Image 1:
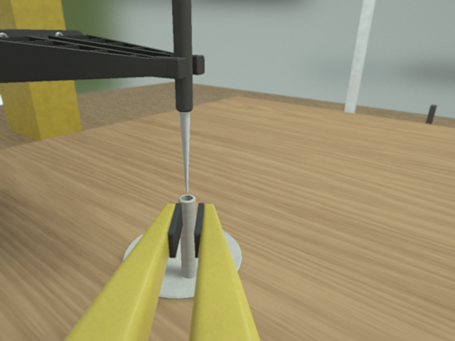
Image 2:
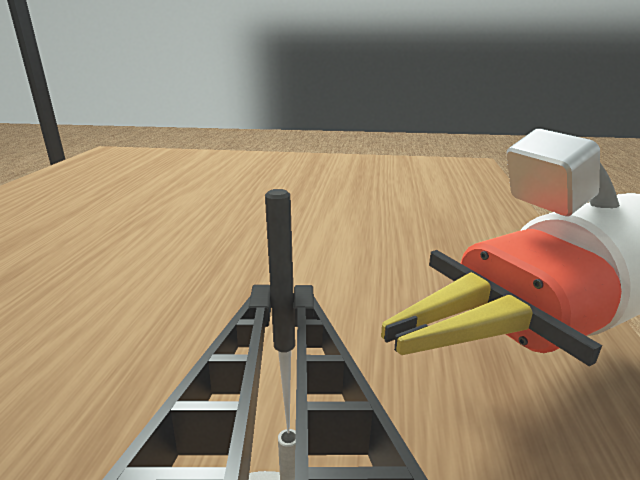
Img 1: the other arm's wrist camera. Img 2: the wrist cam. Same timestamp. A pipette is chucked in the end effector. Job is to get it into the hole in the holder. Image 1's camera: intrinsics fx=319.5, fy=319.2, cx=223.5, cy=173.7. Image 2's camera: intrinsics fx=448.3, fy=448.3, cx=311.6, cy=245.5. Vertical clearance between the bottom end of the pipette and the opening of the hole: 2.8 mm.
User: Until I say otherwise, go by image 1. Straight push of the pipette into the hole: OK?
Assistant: Yes. It's lined up and straight, so slide it straight in.
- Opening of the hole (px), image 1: [187, 198]
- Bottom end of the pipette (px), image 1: [186, 193]
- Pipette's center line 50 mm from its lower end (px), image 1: [184, 98]
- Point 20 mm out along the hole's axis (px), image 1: [185, 163]
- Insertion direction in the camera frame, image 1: [-0.02, 0.92, 0.40]
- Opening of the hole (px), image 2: [288, 436]
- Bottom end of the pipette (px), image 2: [288, 432]
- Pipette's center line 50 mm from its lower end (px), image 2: [284, 334]
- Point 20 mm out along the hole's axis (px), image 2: [287, 401]
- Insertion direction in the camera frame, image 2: [0.01, 0.90, 0.43]
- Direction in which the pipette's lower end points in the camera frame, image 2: [0.01, 0.90, 0.43]
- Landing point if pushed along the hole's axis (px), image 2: [288, 437]
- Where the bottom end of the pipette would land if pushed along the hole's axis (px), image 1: [186, 198]
